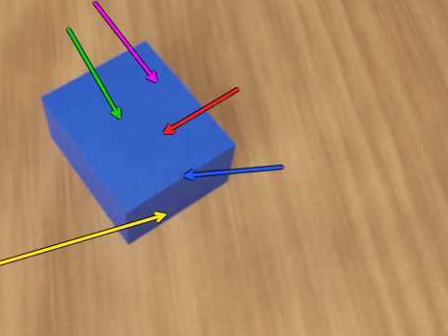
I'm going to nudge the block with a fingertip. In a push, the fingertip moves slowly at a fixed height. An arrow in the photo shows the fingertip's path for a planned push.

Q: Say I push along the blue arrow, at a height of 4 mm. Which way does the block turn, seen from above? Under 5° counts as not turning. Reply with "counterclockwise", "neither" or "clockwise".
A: clockwise
